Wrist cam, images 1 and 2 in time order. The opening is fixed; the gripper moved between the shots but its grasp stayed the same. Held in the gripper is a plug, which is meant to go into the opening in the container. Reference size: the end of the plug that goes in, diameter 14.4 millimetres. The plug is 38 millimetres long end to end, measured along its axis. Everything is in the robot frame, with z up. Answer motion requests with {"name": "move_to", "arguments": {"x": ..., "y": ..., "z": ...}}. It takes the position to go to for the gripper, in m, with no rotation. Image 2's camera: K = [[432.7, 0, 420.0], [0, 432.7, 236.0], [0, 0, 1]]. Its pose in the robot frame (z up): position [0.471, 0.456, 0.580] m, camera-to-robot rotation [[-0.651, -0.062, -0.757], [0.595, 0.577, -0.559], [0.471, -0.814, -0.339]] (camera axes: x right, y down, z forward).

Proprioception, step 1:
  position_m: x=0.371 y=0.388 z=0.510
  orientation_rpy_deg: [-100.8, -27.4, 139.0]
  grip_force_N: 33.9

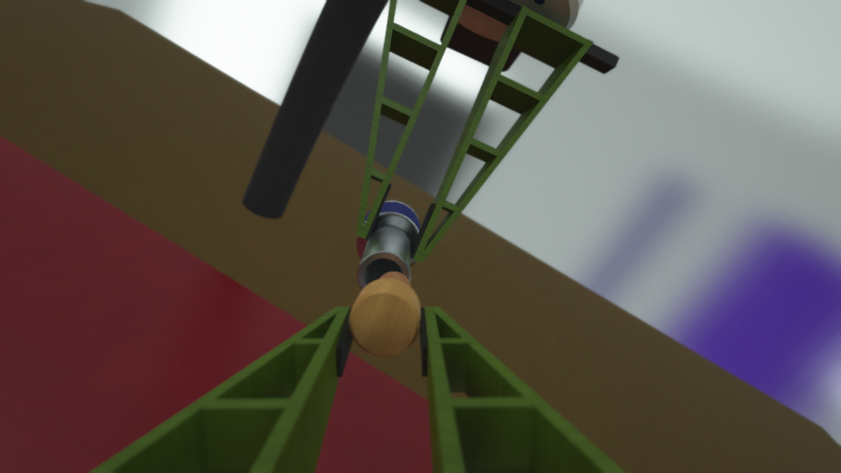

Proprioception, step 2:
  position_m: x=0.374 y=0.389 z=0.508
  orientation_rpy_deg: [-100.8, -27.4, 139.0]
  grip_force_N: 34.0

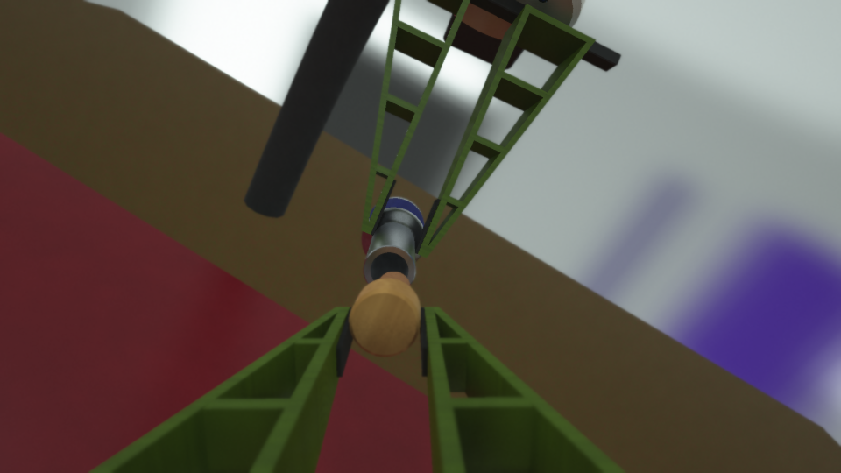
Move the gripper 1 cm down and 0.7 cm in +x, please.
{"name": "move_to", "arguments": {"x": 0.381, "y": 0.389, "z": 0.498}}

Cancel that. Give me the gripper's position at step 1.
x=0.371 y=0.388 z=0.510
